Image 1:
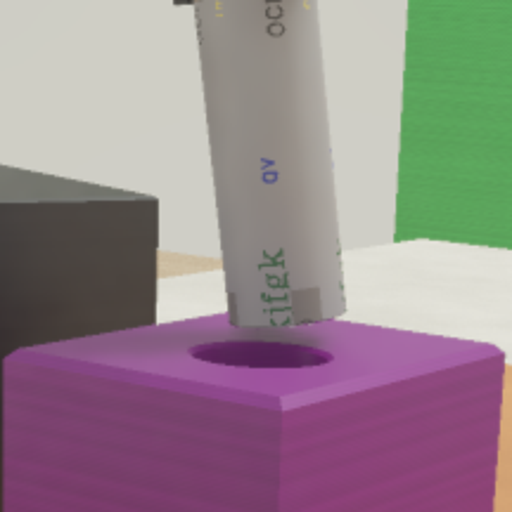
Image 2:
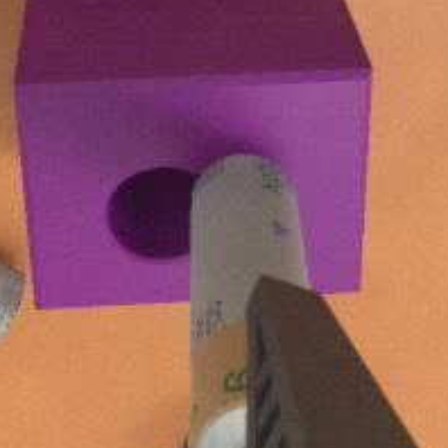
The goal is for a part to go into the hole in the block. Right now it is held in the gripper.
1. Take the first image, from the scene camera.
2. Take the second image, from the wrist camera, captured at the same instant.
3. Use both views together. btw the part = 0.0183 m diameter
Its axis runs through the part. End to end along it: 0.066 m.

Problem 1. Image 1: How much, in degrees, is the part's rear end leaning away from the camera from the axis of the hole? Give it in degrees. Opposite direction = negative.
+1

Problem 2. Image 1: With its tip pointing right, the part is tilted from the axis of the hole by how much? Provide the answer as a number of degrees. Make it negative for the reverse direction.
+8

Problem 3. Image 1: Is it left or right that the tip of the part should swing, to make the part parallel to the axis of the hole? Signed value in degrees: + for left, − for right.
+8

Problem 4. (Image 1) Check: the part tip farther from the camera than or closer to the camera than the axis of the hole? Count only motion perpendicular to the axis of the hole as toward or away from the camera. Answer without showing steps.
Farther

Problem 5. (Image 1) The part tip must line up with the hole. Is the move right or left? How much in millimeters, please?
Left, 4.0 mm
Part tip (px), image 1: [288, 319]
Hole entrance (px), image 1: [260, 354]
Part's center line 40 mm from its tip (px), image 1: [260, 53]
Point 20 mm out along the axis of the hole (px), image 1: [265, 217]
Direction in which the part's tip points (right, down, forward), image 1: [0.10, 0.96, 0.27]
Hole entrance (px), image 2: [163, 216]
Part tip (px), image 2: [243, 200]
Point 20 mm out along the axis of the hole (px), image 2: [168, 291]
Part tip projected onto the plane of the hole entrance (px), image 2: [241, 189]
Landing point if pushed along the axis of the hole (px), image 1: [287, 338]
